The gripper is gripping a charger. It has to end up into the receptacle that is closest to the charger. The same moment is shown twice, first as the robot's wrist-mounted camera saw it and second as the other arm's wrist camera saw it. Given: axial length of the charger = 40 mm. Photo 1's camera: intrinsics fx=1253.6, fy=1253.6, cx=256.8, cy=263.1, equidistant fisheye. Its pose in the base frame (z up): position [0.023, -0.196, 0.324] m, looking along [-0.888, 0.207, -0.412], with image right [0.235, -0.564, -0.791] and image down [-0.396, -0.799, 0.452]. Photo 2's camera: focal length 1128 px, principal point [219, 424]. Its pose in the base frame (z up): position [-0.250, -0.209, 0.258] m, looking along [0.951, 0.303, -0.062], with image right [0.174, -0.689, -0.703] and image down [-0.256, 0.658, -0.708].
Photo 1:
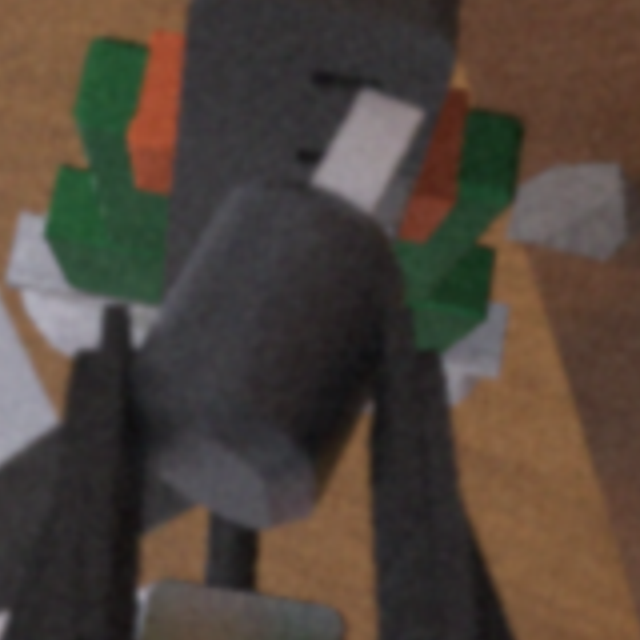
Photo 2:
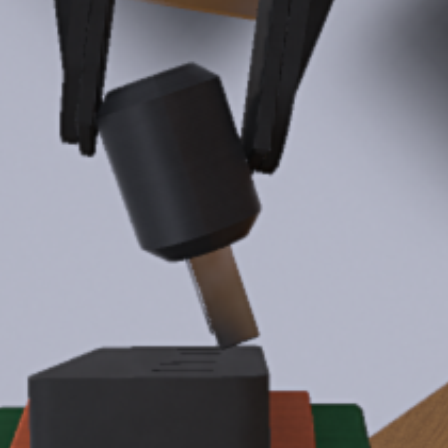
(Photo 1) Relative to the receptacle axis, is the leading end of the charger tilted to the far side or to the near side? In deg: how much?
9 degrees to the near side
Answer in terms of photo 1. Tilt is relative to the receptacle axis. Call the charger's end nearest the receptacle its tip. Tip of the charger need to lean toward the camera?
No
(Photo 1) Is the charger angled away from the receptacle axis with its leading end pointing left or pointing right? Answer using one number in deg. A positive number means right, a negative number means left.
+18
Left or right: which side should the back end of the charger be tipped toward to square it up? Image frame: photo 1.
Right
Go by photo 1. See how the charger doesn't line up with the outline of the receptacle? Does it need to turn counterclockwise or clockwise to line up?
clockwise
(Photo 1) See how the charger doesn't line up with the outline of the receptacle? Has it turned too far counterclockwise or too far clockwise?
counterclockwise
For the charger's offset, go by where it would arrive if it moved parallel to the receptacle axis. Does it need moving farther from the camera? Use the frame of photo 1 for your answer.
Yes.
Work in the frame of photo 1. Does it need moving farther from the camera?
Yes.
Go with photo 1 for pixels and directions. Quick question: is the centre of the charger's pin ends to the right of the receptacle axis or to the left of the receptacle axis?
right
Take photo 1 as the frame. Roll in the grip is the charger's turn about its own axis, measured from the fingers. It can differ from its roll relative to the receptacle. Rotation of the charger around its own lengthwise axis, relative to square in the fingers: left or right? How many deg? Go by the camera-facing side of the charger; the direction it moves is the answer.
3 degrees left
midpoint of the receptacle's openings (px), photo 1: [337, 123]
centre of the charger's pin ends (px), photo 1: [392, 136]
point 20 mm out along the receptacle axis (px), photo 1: [313, 281]
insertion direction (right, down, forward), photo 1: [0.15, -0.81, 0.56]
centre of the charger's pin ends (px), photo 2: [234, 335]
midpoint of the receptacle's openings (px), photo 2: [197, 350]
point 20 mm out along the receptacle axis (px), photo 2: [195, 217]
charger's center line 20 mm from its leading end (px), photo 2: [192, 211]
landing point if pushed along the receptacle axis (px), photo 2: [234, 349]
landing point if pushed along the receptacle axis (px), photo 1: [394, 120]
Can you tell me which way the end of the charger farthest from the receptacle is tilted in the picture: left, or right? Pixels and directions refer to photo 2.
Left
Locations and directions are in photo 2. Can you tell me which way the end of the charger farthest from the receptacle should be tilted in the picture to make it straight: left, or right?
Right
